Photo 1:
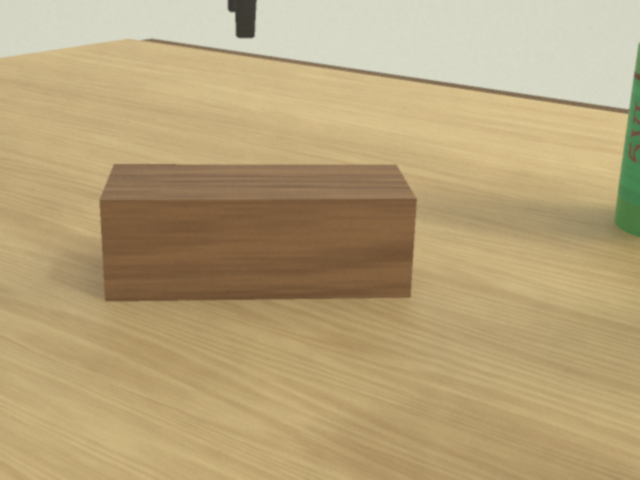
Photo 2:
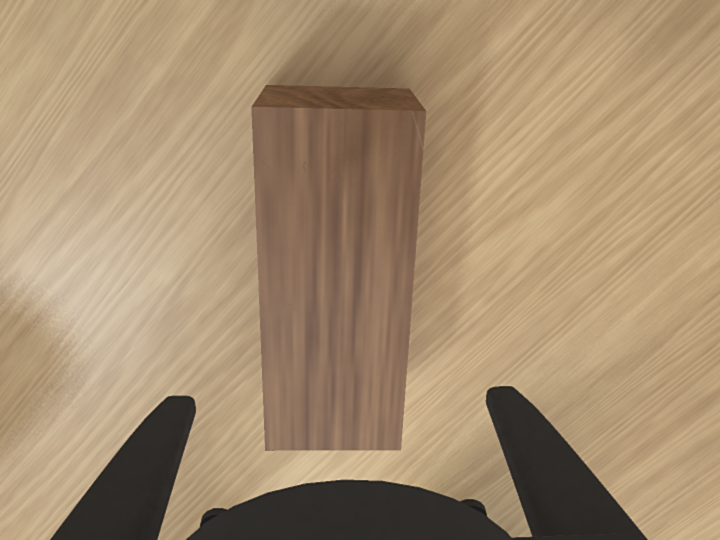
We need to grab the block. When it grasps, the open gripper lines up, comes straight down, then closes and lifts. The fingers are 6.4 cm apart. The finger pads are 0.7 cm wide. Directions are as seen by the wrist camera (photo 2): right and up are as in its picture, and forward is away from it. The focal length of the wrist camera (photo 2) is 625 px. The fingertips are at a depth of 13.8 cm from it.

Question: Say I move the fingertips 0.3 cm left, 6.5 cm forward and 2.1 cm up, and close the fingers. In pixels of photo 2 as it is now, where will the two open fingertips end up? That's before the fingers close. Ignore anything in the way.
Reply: (238, 297) and (436, 292)

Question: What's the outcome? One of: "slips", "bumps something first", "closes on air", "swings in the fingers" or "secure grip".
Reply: secure grip
